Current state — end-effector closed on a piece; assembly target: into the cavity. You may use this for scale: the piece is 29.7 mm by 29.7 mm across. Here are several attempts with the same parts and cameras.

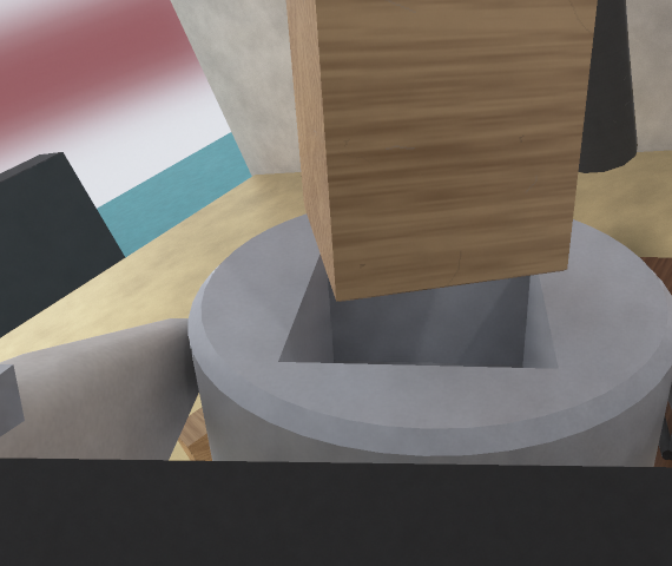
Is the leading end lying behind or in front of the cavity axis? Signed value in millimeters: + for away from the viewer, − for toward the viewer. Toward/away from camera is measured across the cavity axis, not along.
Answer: -6.5

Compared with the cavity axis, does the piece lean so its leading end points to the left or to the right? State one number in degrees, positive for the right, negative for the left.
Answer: 0

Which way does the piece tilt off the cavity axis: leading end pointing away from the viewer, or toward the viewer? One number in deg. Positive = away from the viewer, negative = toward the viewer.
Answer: 0

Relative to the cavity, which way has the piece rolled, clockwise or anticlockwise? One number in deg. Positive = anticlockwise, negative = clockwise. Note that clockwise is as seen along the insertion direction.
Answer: +18

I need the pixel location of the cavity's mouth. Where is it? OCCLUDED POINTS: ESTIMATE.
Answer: (423, 295)

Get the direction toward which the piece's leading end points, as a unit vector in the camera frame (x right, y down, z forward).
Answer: [-0.01, 0.88, 0.48]

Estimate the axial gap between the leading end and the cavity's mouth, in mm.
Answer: 13.1 mm

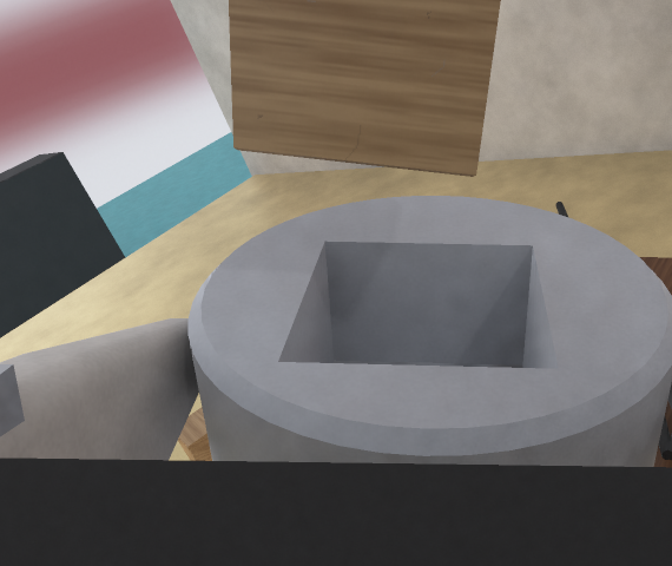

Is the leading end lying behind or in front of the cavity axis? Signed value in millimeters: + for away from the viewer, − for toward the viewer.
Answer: +1.3

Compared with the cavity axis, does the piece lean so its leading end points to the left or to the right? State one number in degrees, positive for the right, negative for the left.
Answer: -6

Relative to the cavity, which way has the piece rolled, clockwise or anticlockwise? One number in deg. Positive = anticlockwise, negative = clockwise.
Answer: -1

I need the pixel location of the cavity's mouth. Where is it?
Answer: (423, 295)

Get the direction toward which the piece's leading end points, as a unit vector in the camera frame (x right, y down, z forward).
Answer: [-0.10, 0.87, 0.48]

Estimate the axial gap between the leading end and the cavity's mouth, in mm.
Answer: 26.2 mm

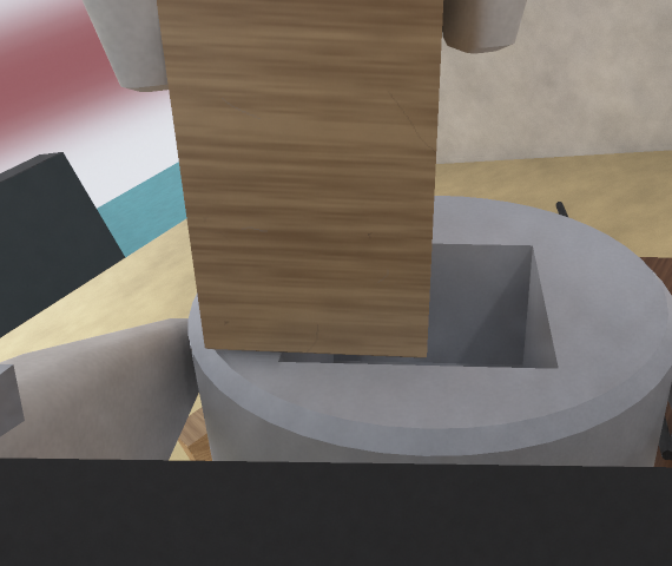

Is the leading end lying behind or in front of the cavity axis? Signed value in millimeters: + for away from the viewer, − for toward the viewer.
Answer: -2.0

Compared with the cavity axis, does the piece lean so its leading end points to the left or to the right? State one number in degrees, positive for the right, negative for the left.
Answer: -2

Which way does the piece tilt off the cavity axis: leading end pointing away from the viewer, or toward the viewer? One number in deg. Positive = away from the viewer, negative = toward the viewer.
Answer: 0

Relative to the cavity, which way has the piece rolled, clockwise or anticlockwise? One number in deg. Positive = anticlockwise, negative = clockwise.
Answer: +1

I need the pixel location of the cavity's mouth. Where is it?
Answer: (423, 295)

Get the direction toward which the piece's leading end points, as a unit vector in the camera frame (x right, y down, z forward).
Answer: [-0.04, 0.87, 0.49]

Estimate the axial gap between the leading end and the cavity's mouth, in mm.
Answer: 1.1 mm

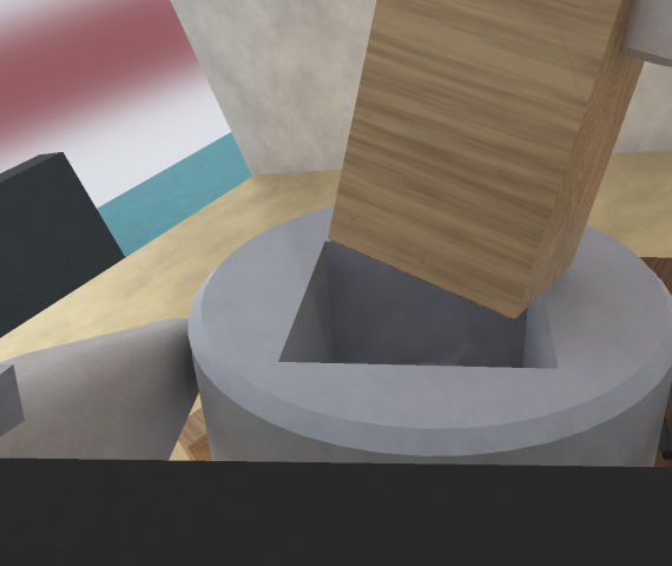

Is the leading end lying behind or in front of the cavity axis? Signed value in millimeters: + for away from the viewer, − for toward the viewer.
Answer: +2.4

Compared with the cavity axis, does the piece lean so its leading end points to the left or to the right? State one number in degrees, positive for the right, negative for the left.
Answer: -14

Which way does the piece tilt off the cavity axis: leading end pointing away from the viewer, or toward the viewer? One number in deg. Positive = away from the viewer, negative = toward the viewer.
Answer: -5

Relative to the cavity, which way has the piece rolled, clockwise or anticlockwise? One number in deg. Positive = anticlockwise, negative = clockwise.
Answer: -25

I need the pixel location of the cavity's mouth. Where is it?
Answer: (423, 295)

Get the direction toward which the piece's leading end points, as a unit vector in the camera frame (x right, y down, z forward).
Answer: [-0.25, 0.89, 0.39]

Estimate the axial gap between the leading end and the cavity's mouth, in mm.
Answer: 6.0 mm

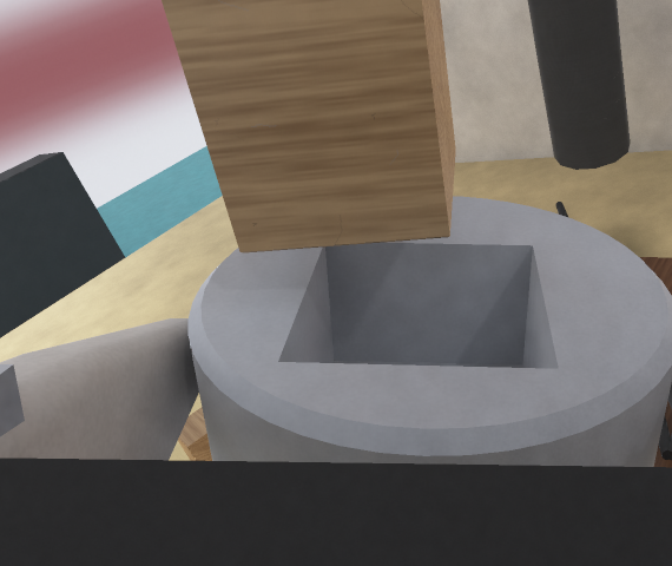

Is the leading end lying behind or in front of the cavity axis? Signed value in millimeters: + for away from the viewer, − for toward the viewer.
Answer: +7.1

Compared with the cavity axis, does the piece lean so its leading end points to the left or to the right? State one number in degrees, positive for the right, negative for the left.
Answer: +7

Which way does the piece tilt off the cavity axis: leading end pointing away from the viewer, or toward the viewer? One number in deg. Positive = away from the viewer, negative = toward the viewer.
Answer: +4

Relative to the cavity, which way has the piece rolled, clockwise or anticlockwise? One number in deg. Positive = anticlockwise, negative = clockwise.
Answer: -1

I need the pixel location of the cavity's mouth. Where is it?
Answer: (423, 295)

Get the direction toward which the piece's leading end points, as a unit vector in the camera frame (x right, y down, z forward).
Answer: [0.12, 0.83, 0.54]

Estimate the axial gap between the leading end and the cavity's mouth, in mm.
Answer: 13.6 mm

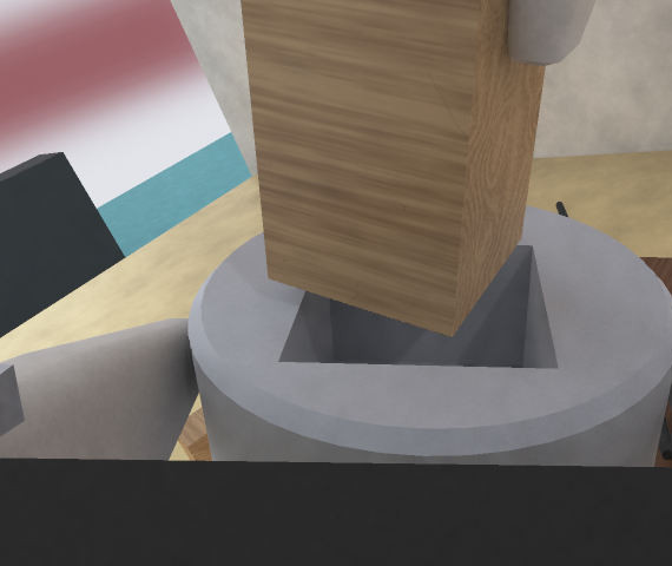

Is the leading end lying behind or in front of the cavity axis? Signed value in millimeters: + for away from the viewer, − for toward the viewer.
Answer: +3.2

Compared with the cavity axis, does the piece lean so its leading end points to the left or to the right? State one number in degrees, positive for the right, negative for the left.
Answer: -2

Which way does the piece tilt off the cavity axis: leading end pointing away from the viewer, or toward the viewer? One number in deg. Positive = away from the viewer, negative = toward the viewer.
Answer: +5

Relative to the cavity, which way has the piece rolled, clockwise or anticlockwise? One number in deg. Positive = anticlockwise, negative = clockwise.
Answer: -22

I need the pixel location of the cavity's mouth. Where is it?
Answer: (423, 295)

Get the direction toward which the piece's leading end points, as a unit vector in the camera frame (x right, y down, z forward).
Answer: [-0.05, 0.82, 0.56]

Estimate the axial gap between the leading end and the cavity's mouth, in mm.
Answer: 4.7 mm

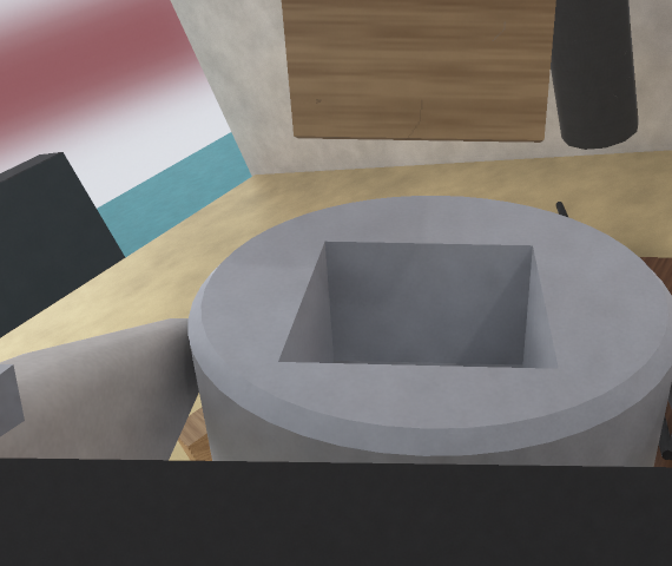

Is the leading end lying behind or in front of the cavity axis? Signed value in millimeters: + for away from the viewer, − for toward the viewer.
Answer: 0.0

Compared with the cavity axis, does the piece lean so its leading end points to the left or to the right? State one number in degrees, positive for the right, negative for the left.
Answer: 0

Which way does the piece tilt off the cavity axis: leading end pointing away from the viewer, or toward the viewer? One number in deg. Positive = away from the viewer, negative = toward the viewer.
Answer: 0

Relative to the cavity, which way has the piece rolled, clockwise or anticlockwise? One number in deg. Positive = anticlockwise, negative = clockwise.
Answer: 0

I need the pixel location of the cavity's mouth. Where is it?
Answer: (423, 295)

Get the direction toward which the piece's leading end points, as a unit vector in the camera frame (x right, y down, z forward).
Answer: [-0.01, 0.88, 0.48]

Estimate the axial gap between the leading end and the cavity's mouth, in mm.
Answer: 29.6 mm

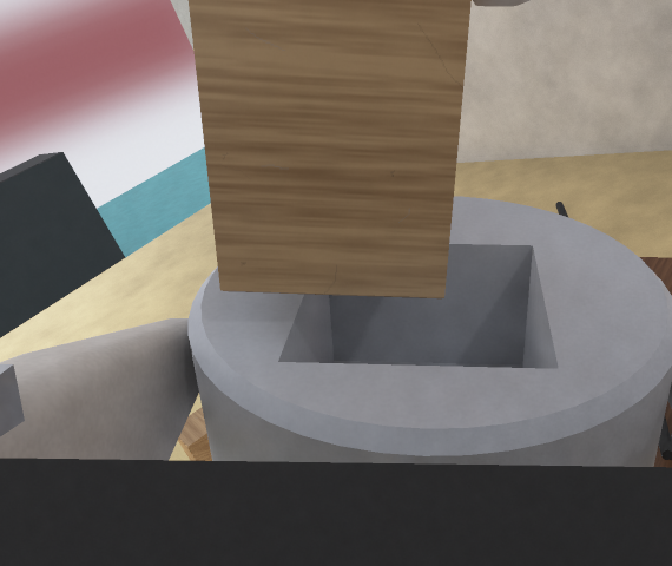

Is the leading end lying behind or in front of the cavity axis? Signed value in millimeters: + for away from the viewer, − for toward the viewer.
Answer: +1.2

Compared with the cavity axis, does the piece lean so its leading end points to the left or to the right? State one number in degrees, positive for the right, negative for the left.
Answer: -3

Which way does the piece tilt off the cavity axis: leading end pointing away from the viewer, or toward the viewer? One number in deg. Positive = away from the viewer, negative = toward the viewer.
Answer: +3

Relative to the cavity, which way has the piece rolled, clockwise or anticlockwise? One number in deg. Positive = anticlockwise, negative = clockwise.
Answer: +4

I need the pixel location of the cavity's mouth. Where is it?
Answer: (423, 295)

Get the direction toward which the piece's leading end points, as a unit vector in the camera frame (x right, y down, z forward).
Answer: [-0.07, 0.85, 0.53]

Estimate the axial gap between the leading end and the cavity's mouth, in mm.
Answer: 8.9 mm
